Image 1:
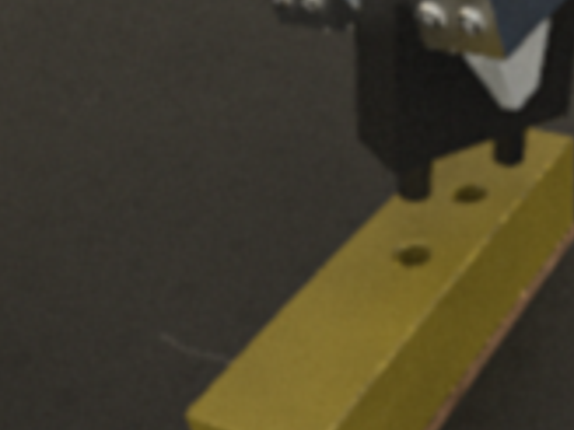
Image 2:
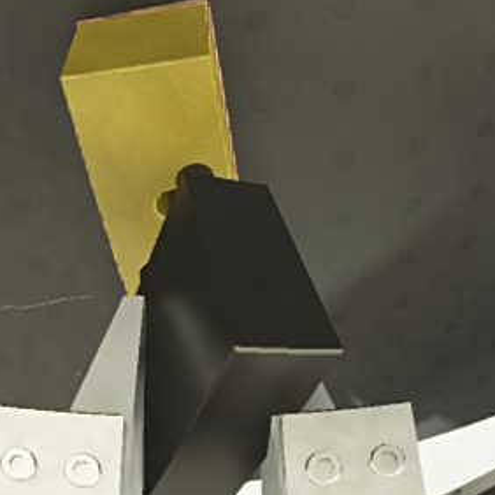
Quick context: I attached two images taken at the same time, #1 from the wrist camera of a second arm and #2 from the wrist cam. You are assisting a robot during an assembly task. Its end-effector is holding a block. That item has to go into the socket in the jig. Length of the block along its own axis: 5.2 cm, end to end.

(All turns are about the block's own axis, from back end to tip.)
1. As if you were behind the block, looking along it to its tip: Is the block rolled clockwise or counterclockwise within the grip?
Clockwise
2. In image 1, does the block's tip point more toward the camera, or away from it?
Away
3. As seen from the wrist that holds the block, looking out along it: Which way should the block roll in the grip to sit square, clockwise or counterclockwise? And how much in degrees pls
Counterclockwise, 19.0°
